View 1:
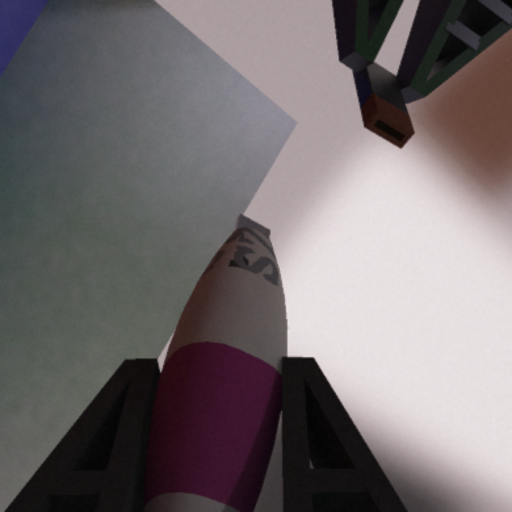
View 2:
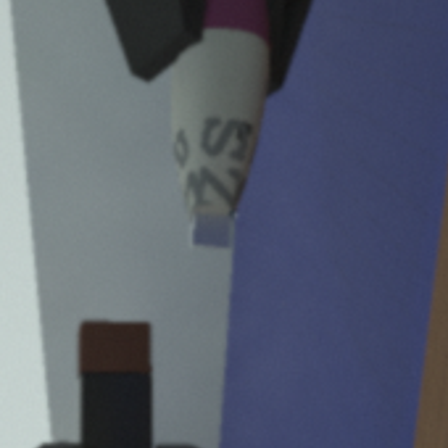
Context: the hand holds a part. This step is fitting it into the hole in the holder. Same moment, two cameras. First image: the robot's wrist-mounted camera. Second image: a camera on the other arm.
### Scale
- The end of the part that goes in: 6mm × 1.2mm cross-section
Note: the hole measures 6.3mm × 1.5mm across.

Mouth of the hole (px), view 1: (389, 130)
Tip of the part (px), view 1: (253, 223)
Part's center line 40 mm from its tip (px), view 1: (213, 427)
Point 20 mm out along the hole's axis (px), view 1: (407, 194)
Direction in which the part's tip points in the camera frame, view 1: [0.10, -0.72, 0.69]
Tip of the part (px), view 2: (210, 248)
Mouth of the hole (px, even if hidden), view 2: (114, 325)
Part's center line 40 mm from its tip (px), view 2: (221, 28)
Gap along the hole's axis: 19.1 mm
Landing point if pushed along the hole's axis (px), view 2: (212, 366)
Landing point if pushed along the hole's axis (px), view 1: (256, 162)
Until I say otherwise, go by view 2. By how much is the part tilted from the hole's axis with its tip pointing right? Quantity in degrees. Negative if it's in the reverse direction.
-4.0
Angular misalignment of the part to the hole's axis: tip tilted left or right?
Left
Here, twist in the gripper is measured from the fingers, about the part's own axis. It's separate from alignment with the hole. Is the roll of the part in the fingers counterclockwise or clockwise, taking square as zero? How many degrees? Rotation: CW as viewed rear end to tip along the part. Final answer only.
Clockwise, 31.9 degrees
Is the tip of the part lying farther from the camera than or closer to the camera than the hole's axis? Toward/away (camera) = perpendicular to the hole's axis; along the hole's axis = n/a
Farther
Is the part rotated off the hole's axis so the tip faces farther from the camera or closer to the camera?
Closer
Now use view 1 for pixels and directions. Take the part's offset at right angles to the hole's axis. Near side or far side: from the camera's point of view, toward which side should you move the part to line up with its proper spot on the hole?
Near side
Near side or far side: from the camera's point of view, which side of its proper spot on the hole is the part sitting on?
Far side
